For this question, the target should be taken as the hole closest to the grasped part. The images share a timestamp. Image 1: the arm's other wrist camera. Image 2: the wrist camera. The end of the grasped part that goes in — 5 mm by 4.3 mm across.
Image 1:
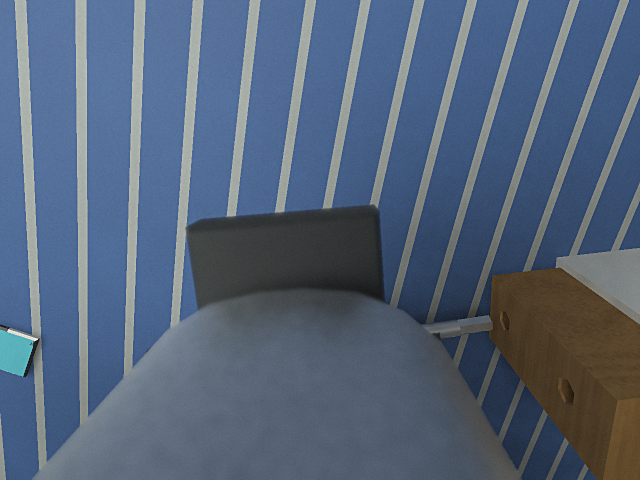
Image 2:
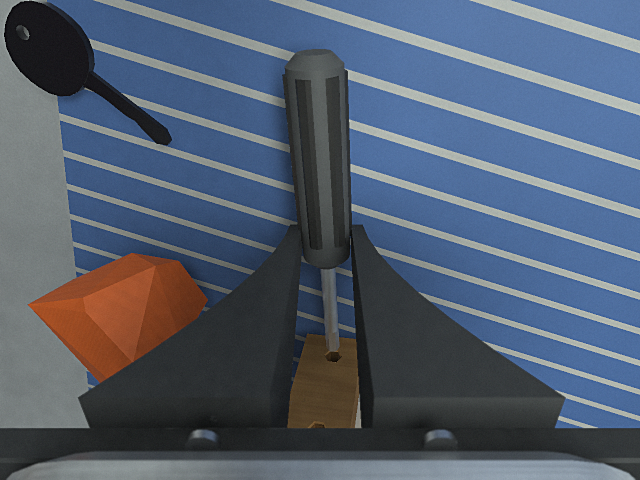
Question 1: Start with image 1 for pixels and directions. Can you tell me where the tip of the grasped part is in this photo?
(490, 322)
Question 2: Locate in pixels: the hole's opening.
(504, 320)
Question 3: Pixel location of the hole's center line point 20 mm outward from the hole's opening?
(440, 328)
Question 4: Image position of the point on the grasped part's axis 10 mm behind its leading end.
(457, 327)
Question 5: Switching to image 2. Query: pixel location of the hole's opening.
(333, 355)
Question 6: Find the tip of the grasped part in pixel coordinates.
(332, 347)
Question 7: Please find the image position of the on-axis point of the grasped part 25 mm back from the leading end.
(329, 296)
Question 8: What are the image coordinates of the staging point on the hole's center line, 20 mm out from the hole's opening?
(332, 317)
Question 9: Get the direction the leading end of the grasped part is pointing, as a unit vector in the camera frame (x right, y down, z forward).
[0.05, 0.84, 0.54]
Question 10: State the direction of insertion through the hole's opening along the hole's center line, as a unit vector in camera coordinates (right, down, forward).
[0.01, 0.84, 0.55]
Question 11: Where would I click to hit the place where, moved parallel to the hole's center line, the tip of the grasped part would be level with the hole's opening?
(333, 356)
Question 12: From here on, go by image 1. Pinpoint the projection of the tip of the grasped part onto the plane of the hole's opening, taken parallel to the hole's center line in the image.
(504, 320)
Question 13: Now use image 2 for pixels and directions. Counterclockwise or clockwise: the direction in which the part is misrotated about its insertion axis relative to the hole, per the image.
counterclockwise
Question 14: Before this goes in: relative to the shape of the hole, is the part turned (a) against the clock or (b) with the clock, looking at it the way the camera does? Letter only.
a
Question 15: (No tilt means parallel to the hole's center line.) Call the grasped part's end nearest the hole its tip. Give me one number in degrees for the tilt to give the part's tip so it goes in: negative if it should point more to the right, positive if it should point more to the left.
+2.1°
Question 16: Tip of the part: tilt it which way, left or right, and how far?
2.1° to the left
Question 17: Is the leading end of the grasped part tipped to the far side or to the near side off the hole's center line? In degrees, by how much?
Near side, 0.8 degrees
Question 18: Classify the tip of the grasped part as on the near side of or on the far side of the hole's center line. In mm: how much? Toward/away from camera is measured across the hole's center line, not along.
0 mm
